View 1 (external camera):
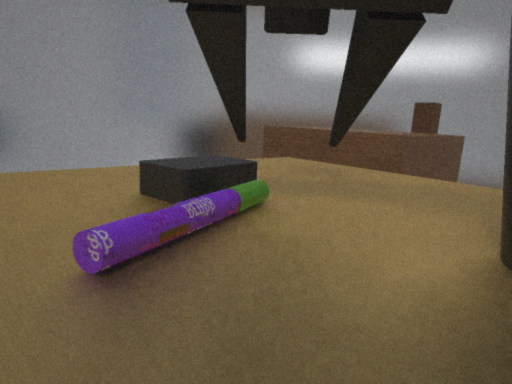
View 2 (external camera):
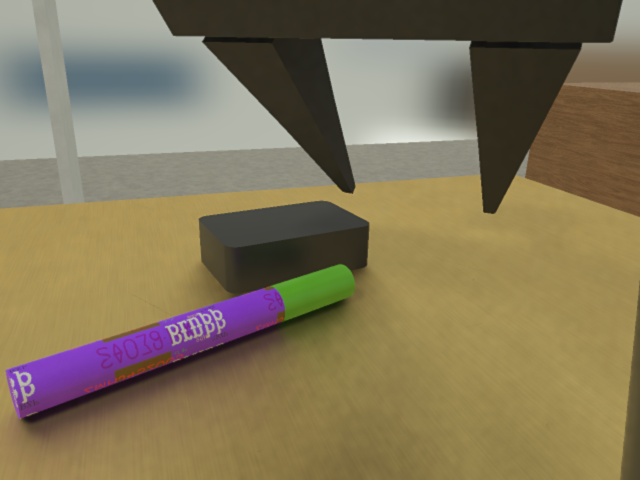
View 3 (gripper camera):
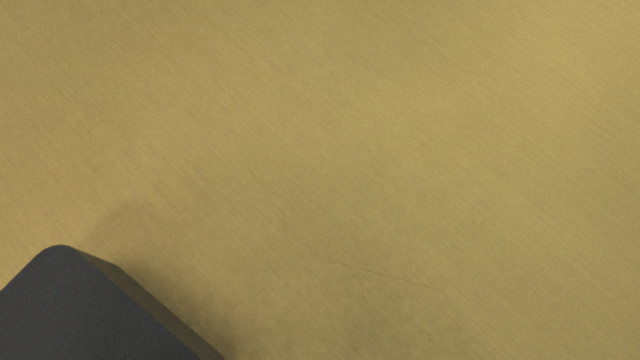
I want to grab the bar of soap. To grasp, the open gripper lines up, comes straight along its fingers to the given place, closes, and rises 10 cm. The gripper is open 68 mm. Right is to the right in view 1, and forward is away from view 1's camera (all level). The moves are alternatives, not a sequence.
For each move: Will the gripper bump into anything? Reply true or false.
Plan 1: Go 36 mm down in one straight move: true
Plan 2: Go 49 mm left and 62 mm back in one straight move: false
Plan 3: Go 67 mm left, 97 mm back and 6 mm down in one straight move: false
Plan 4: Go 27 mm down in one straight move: true
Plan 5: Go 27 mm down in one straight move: true
